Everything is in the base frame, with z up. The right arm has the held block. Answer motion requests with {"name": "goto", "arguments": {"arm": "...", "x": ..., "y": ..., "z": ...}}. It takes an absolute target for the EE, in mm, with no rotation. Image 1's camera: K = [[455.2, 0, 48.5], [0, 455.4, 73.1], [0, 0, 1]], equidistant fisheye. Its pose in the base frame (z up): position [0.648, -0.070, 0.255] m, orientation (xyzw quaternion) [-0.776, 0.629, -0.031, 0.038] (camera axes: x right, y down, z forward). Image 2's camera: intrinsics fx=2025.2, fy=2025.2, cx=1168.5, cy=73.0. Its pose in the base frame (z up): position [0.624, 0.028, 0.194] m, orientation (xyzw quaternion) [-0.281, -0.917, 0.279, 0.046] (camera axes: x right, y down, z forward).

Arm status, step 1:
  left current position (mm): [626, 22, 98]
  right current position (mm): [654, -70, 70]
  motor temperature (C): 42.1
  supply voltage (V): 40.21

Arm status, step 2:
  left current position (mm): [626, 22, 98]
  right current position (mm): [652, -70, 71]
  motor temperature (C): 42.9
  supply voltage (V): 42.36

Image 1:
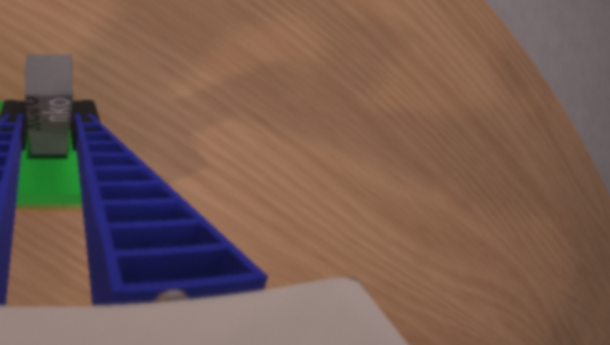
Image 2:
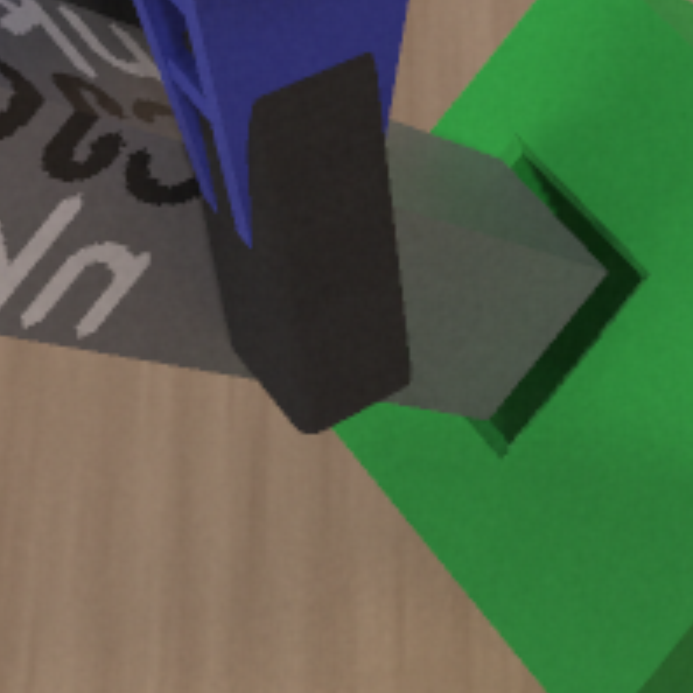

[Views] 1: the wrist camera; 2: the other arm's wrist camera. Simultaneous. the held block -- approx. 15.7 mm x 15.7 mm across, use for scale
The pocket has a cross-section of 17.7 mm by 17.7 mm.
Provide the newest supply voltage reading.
42.36 V

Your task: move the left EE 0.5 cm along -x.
{"name": "goto", "arguments": {"arm": "left", "x": 621, "y": 22, "z": 98}}

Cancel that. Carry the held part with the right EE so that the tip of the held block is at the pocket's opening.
{"name": "goto", "arguments": {"arm": "right", "x": 651, "y": -70, "z": 70}}
